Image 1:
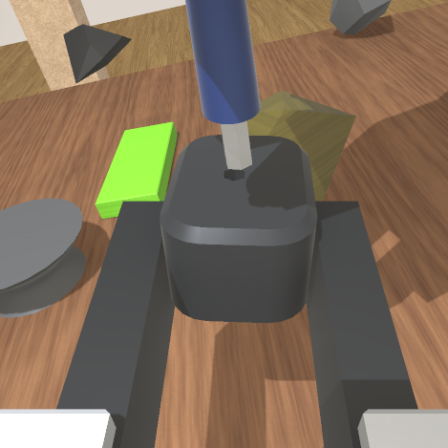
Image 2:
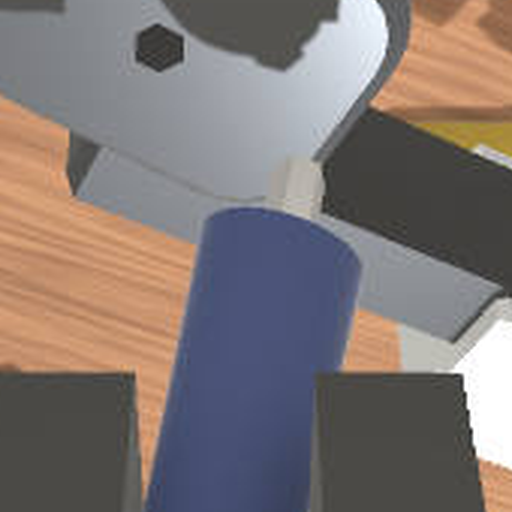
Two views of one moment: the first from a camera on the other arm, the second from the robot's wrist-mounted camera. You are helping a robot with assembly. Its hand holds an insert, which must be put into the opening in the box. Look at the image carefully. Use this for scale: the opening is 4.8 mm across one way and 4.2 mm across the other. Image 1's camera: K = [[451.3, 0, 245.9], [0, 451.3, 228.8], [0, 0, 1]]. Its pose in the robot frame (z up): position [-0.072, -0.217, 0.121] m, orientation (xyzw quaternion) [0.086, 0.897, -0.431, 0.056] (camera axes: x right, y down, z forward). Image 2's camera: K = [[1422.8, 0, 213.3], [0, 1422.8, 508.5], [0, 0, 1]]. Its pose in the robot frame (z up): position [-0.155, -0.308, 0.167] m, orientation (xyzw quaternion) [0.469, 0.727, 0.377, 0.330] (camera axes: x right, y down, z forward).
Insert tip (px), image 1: (239, 164)
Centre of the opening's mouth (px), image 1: (234, 174)
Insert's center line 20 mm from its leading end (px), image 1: (220, 32)
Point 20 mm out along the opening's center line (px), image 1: (232, 74)
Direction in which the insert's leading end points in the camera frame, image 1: [0.12, 0.82, 0.56]
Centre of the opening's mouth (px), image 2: (158, 48)
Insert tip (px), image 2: (299, 175)
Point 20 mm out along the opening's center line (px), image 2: (138, 197)
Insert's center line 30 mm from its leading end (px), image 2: (237, 460)
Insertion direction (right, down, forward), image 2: [0.05, -0.77, 0.63]
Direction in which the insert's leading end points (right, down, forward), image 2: [0.18, -0.80, 0.57]
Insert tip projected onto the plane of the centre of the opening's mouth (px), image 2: (301, 102)
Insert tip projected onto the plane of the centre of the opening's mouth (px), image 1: (239, 214)
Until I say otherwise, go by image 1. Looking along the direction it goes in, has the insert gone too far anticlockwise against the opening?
Yes
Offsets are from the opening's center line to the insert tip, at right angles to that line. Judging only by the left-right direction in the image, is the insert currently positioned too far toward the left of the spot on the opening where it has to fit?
No
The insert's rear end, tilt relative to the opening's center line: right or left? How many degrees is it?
Left, 7°
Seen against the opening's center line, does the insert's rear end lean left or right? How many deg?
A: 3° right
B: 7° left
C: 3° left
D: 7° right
B
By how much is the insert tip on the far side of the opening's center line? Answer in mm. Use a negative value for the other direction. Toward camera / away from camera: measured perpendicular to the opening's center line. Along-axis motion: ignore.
-13.2
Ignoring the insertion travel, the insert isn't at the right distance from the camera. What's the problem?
It's too close to the camera.
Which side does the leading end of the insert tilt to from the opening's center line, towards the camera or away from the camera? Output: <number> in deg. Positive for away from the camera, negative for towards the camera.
-5
